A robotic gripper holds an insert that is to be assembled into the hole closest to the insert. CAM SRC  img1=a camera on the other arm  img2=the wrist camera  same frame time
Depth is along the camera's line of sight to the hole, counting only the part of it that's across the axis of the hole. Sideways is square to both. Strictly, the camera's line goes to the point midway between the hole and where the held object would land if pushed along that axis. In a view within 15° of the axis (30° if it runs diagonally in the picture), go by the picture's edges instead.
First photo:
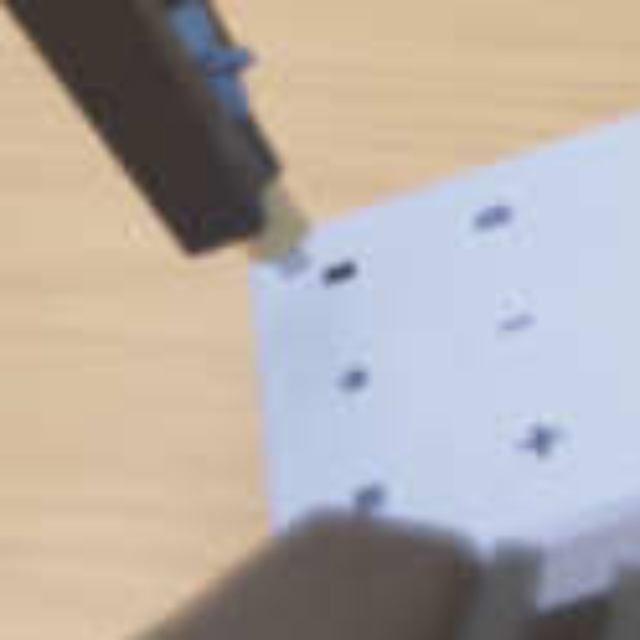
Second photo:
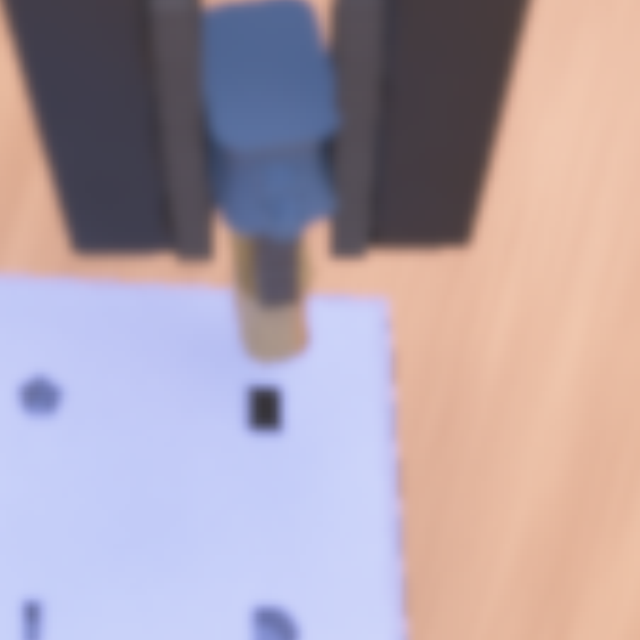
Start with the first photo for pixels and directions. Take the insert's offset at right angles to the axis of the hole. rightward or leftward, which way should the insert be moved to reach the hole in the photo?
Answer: rightward
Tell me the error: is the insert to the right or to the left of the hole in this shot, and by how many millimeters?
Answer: To the left, 3.9 millimeters
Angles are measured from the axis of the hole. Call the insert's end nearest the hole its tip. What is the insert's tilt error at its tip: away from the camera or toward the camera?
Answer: The tip is off by 9.8° away from the camera.
